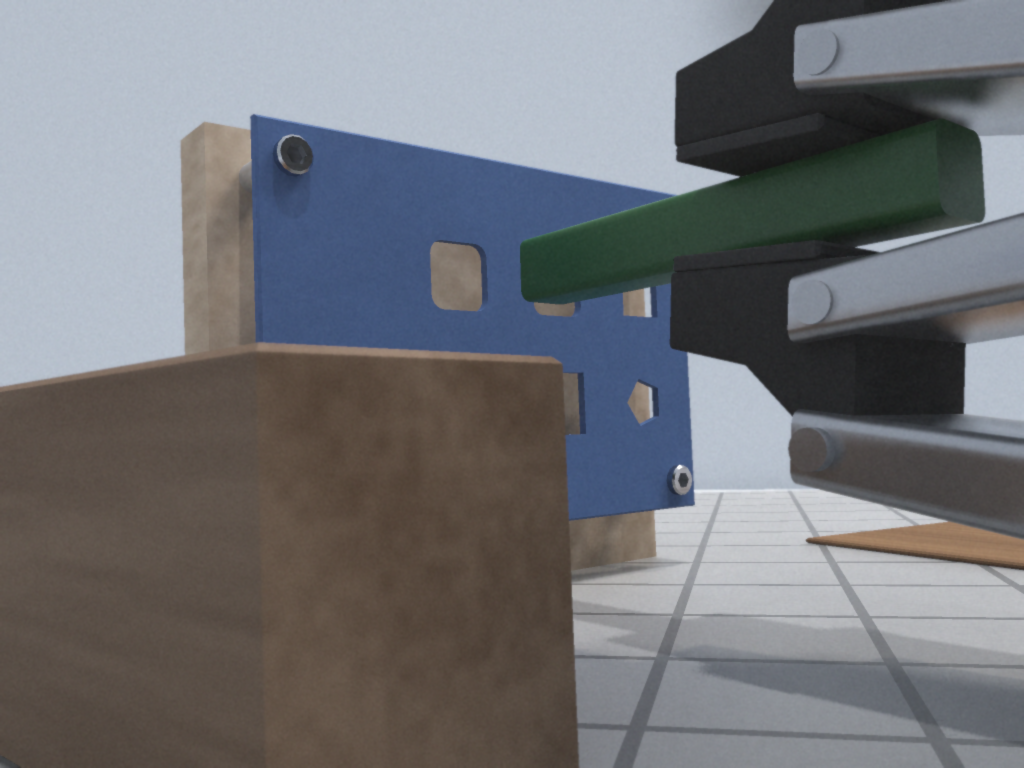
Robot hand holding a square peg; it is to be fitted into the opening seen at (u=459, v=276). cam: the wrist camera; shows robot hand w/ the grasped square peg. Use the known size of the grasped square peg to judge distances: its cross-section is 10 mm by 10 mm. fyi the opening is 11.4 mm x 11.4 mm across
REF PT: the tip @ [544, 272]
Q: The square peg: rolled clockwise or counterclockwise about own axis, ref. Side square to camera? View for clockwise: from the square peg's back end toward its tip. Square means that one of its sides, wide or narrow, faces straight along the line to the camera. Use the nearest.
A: clockwise
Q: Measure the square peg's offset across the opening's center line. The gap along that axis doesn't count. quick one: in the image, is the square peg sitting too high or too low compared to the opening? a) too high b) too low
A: b
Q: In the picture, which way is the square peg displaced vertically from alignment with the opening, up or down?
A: Down
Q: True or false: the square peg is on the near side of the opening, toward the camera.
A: False
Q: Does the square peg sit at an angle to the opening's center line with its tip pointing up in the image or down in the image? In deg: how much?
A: 0 deg
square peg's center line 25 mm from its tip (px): [660, 244]
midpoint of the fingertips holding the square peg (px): [733, 220]
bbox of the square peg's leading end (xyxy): [519, 238, 568, 305]
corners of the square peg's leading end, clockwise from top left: [519, 238], [566, 245], [568, 305], [521, 301]
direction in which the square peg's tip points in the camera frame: [-0.62, 0.06, 0.78]
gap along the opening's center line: 11.8 mm
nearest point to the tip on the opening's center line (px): [503, 264]
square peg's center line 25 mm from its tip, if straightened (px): [660, 244]
